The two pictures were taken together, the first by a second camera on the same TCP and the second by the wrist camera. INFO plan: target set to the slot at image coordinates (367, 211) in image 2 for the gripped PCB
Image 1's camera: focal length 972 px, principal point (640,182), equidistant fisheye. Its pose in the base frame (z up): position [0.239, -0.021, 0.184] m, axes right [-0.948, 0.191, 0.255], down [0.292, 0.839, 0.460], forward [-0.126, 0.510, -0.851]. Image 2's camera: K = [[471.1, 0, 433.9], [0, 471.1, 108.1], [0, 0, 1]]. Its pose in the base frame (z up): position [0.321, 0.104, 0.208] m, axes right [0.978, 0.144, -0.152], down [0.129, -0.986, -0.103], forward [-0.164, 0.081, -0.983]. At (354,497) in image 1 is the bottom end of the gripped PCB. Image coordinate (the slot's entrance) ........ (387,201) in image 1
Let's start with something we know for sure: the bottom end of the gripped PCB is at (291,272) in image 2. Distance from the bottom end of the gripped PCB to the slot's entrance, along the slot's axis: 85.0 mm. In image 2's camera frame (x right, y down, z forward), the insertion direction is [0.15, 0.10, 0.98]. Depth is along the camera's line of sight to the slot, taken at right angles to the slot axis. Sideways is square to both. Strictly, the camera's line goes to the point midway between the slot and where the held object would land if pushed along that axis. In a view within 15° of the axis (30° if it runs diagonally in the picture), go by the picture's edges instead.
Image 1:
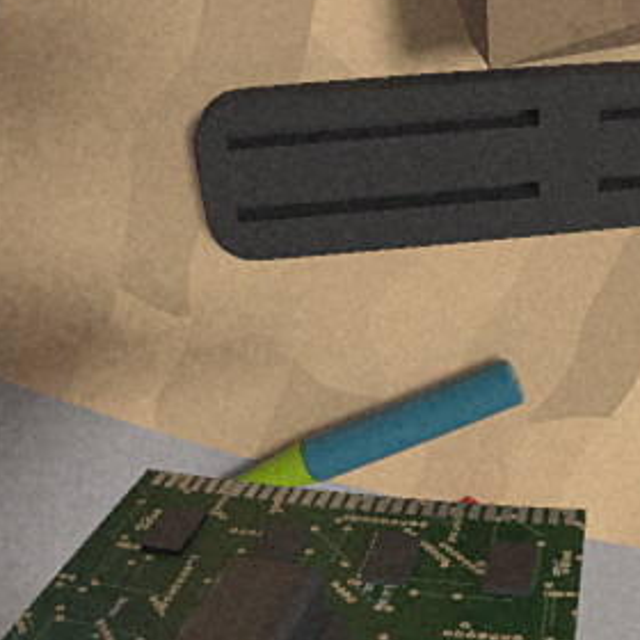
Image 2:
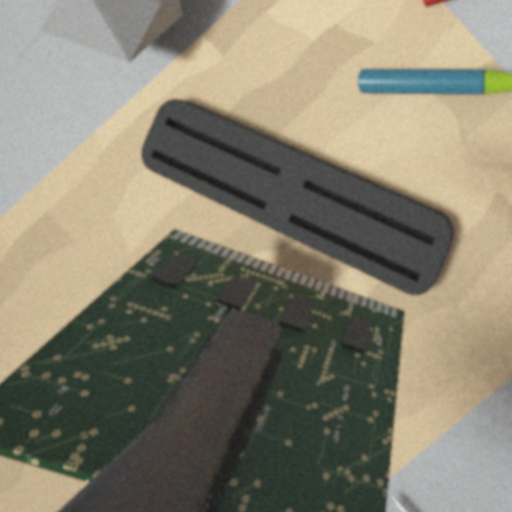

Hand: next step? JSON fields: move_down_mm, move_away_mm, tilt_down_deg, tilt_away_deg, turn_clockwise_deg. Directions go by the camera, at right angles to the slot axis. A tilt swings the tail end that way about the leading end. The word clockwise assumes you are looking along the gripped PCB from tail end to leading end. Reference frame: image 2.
{"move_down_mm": -7.6, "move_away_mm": 3.2, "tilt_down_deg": -21, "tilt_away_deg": 0, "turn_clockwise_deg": -1}
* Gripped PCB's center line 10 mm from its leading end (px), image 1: (333,539)
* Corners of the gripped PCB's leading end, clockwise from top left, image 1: (154,468), (578,508), (578,518), (156,478)
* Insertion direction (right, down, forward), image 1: [-0.25, -0.46, 0.85]
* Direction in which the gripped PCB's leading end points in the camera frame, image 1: [0.00, -0.23, 0.97]
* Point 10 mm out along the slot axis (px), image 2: (359,214)
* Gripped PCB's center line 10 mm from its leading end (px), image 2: (278,297)
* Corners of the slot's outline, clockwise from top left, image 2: (305,179), (435,237), (432,246), (302,187)
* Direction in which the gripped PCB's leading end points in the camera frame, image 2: [0.00, -0.23, 0.97]
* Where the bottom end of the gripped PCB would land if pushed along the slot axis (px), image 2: (380,225)
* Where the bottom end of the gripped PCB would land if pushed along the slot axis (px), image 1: (349,192)
